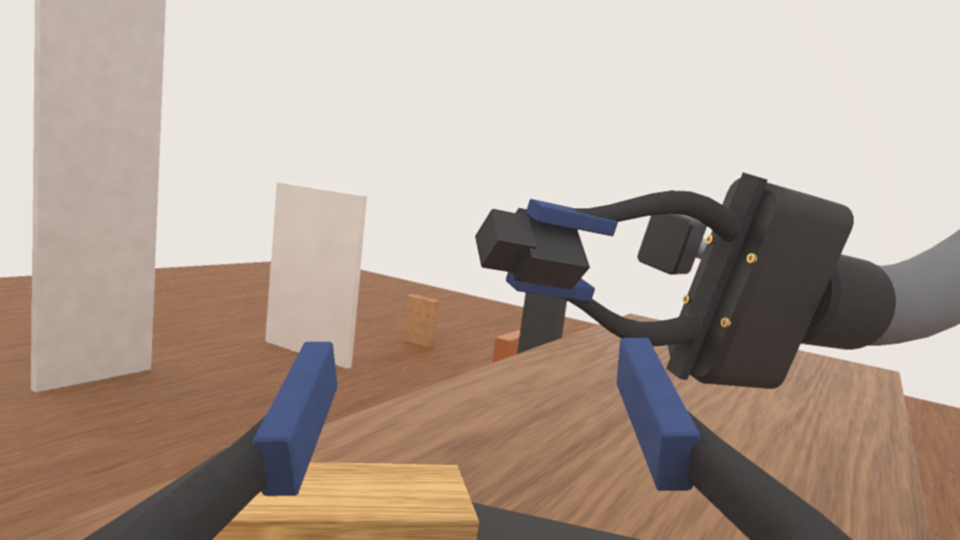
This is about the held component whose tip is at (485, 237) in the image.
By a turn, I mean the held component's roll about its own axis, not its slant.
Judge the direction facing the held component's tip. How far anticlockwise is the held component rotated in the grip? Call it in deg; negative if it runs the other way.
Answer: -32
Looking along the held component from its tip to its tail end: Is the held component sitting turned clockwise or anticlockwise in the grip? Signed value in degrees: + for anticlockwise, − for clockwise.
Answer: -32
